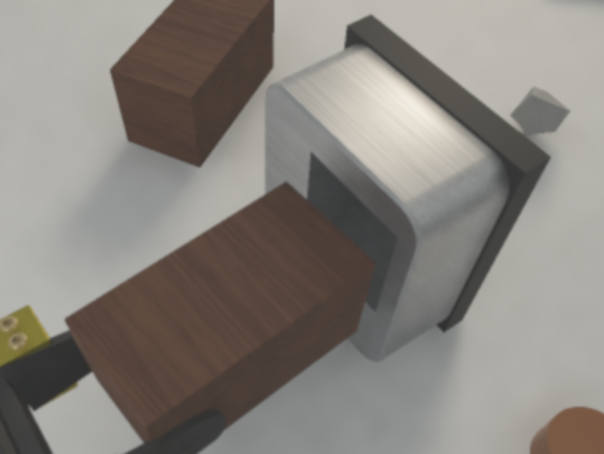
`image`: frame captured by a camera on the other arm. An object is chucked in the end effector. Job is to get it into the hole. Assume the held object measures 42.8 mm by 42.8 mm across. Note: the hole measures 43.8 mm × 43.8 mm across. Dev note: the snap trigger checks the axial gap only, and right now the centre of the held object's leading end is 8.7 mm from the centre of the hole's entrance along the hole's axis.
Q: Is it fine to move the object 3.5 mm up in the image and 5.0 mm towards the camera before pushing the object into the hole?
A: Not yet. Swing the object's tail end 4° up in the image and 2° away from the camera, pivoting on its leading end. Then make that move, and guide it straight in.
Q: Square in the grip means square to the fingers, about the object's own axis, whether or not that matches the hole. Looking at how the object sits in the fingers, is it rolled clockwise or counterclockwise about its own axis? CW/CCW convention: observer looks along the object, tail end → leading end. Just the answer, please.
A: clockwise
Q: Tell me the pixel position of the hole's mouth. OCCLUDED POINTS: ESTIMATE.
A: (344, 235)
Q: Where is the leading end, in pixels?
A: (324, 259)
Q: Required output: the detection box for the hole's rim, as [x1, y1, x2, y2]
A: [303, 150, 397, 312]
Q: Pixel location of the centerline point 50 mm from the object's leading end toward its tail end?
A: (209, 337)
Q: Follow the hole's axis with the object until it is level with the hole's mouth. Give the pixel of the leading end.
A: (343, 247)
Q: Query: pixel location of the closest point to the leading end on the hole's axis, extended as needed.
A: (324, 247)
